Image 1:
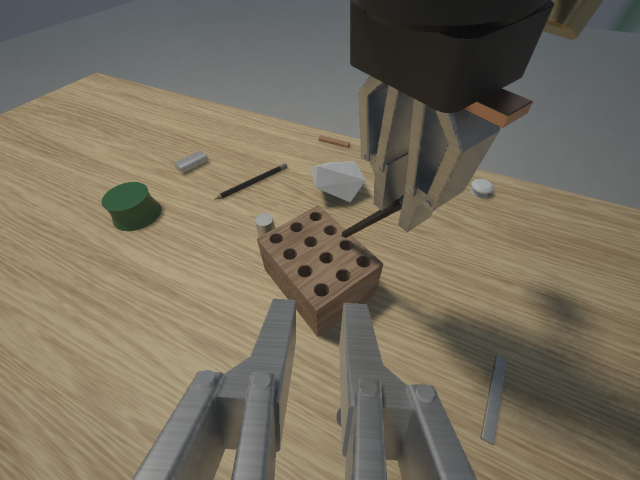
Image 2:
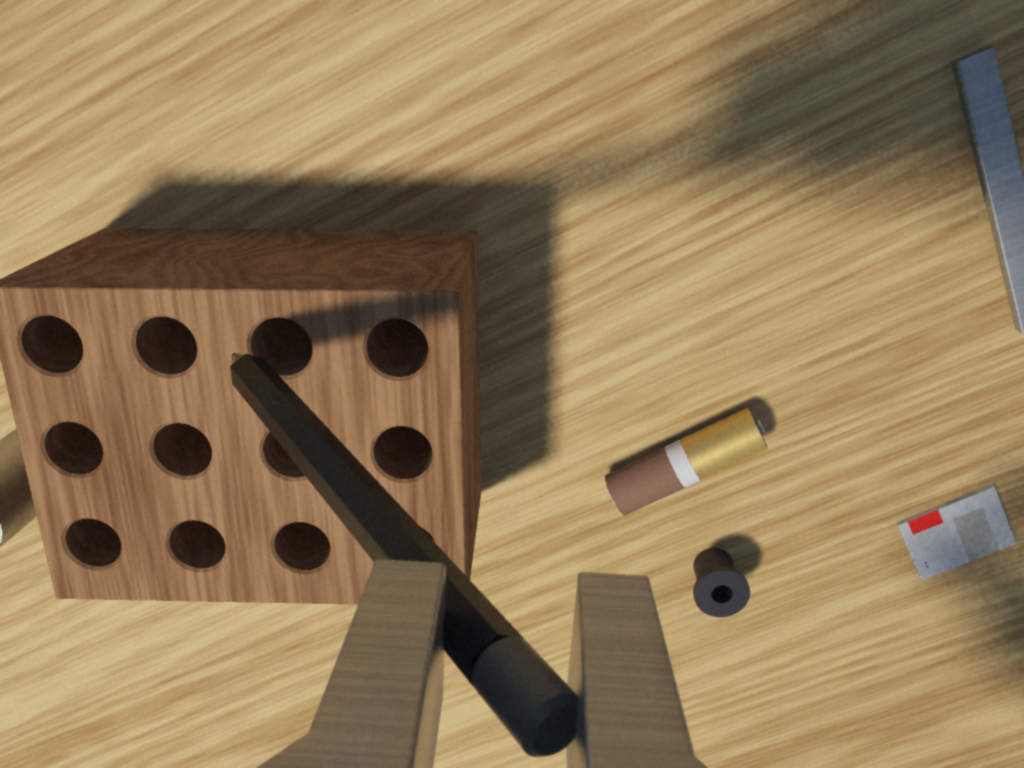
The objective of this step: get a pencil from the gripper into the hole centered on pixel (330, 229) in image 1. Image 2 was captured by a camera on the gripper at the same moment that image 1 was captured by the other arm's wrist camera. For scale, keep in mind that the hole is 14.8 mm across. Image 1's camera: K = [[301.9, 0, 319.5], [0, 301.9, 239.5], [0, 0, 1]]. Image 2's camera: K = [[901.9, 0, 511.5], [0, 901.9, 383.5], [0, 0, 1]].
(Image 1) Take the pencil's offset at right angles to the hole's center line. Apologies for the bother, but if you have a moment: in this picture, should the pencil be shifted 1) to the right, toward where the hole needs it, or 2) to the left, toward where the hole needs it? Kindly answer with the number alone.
2

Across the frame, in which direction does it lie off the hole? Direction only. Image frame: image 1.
right

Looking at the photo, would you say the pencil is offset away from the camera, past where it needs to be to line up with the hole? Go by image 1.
No

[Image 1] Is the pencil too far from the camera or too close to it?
Too close to the camera, by 13.6 mm.

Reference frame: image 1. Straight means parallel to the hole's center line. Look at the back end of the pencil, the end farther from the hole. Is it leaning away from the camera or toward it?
Toward it

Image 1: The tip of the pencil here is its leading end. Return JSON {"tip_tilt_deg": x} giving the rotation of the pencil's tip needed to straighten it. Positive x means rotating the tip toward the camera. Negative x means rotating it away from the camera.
{"tip_tilt_deg": 27}

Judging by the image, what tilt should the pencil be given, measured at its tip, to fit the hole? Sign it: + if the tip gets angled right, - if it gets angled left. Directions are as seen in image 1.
20°
